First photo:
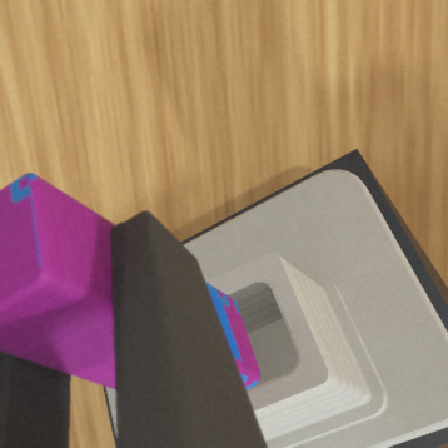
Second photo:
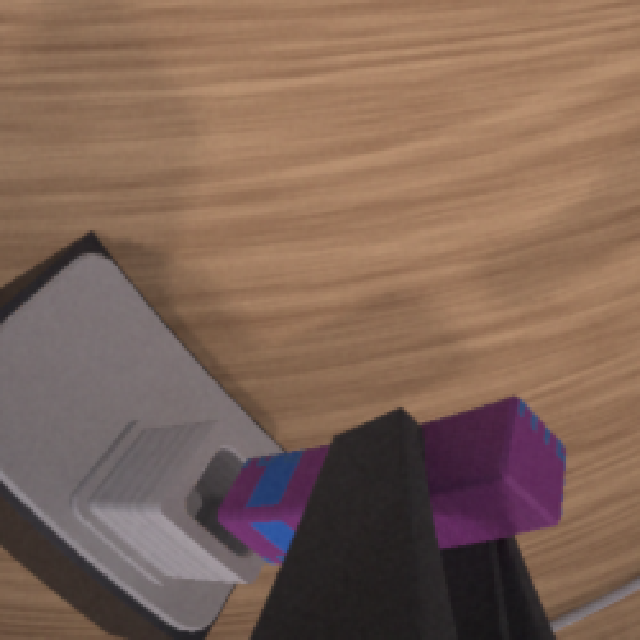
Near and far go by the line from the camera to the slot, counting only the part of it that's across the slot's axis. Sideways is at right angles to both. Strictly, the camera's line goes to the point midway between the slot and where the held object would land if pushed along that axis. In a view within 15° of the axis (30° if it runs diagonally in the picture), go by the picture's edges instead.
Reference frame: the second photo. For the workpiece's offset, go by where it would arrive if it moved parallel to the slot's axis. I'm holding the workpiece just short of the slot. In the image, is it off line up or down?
down
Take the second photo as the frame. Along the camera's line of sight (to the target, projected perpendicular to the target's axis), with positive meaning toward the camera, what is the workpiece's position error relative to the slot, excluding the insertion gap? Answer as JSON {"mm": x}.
{"mm": 4.3}
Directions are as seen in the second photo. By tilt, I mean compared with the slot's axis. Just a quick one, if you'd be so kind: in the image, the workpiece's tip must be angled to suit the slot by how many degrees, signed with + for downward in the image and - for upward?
-2°
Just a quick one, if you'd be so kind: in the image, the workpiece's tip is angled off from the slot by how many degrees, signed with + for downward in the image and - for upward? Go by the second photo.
+2°
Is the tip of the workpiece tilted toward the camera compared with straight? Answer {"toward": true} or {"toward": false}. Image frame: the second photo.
{"toward": true}
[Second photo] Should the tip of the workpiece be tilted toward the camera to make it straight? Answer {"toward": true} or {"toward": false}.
{"toward": false}
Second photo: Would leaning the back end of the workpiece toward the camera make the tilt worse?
No
